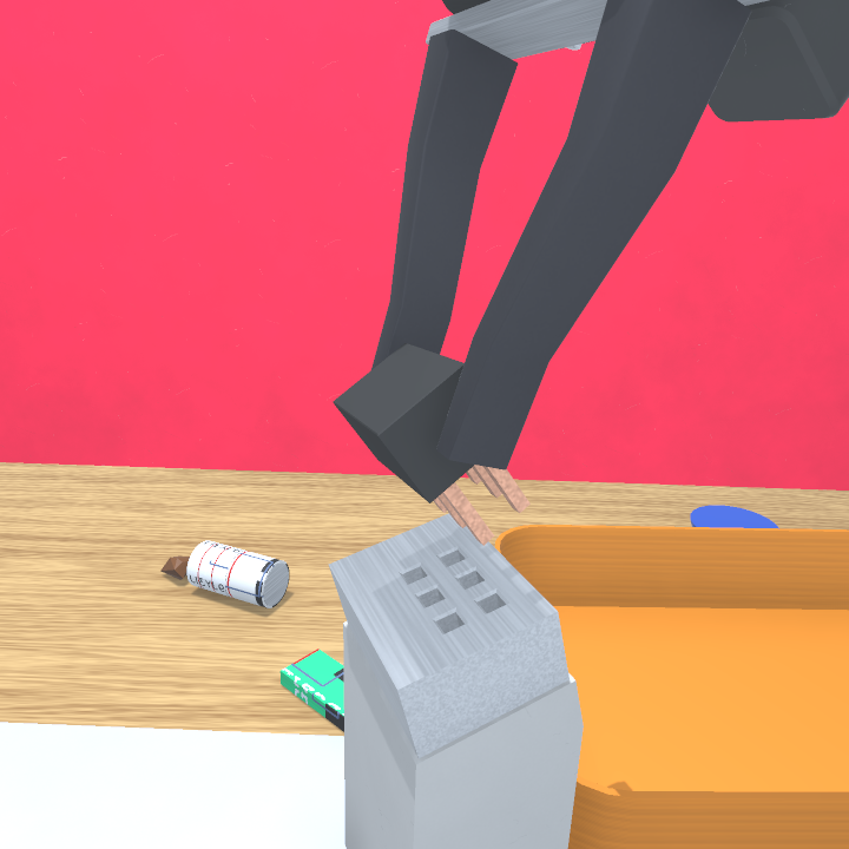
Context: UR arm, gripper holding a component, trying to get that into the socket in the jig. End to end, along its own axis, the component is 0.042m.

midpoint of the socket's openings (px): [451, 586]
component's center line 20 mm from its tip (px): [442, 451]
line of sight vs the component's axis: 58°
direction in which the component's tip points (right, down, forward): [0.53, 0.74, 0.41]
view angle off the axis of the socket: 52°
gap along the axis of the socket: 20.1 mm
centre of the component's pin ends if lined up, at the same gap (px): [436, 525]
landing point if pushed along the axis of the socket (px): [495, 567]
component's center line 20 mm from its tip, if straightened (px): [468, 440]
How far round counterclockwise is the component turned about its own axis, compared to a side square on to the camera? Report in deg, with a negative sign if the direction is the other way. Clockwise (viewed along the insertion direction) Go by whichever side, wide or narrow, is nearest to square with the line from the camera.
10
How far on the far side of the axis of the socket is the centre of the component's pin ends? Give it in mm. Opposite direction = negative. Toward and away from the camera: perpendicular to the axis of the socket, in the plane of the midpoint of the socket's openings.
3.8
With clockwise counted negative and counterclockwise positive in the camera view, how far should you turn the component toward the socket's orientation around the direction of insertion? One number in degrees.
-2°
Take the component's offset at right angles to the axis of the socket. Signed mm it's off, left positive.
-12.8 mm
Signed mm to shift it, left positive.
12.8 mm
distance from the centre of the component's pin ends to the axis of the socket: 13.3 mm
